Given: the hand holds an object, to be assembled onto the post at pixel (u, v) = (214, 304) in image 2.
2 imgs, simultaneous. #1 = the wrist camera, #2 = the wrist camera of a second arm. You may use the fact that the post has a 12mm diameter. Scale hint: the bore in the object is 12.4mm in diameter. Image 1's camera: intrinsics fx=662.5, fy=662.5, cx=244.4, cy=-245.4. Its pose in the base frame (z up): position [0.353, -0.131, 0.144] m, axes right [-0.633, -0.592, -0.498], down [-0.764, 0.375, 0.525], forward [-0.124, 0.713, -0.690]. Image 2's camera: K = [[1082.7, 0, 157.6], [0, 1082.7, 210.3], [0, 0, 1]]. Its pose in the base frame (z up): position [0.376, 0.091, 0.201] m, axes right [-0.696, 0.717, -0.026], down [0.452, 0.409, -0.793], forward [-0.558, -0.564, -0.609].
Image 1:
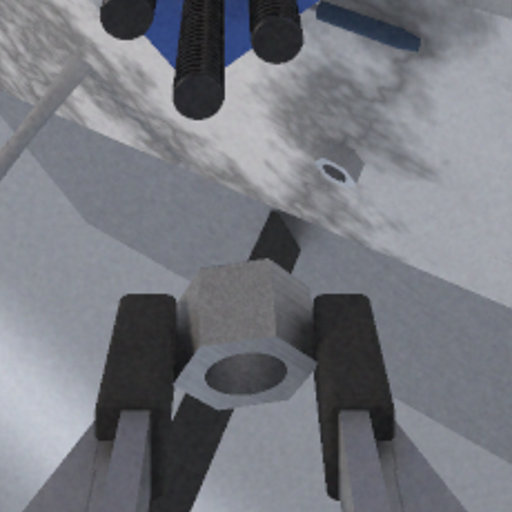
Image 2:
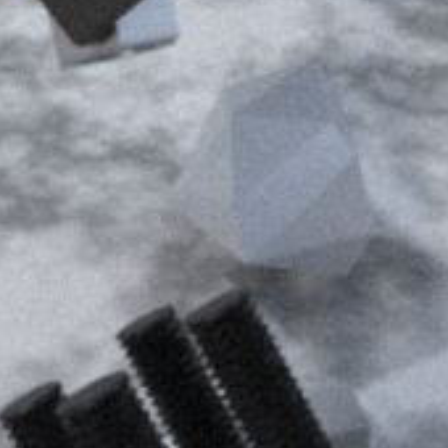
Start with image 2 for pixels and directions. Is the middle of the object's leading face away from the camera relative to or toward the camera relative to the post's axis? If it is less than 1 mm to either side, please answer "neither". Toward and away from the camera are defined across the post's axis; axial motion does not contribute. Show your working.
Image 2: leading end at [118, 54], post at [214, 304]
Image 1: leading end at [242, 295], post at [198, 98]
Let g be the gap along the axis, d the offset away from image 2's camera, and s the offset to the right in image 2
s ≈ 5.3 mm
In image 2 it looks 42.1 mm out along the axis: 0.98 g + 0.18 d = 42.1
In image 1 it looks 9.2 mm across the axis (right is positive): 0.99 d + 0.14 s = 9.2
Solving: g = 41.4 mm, d = 8.5 mm
Answer: away
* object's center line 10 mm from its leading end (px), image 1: [246, 372]
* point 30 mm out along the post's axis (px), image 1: [190, 212]
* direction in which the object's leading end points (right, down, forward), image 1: [-0.06, -0.42, 0.90]
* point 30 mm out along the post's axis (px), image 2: [122, 132]
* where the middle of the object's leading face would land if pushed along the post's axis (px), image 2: [239, 280]
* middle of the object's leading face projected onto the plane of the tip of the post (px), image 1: [238, 116]
